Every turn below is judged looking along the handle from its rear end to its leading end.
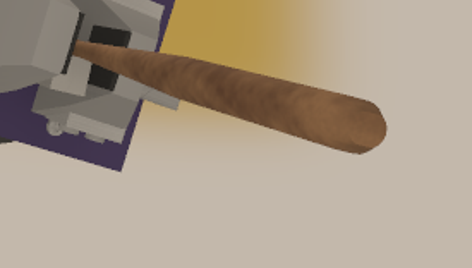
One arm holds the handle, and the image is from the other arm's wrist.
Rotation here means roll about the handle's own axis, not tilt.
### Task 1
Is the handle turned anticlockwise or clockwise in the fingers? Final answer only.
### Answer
clockwise

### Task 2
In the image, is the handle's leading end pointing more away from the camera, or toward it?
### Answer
toward
